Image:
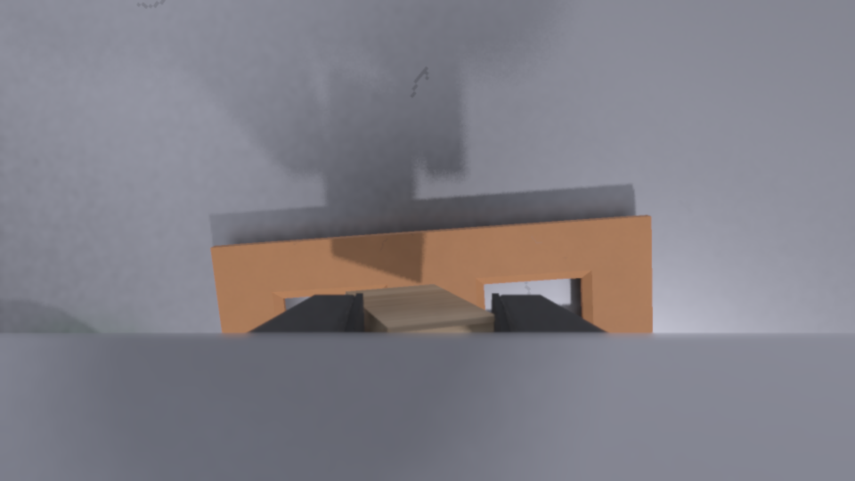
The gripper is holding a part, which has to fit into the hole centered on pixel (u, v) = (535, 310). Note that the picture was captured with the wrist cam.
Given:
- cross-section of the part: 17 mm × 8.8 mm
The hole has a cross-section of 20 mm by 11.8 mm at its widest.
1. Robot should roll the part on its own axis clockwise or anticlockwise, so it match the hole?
anticlockwise

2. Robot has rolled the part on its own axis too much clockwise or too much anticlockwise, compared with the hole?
clockwise

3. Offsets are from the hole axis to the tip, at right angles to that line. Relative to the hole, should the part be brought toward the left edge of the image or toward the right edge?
It should be brought toward the right edge.

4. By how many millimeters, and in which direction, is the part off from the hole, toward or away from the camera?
8.5 mm toward the camera

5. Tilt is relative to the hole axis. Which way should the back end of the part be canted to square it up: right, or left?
It should be canted left.
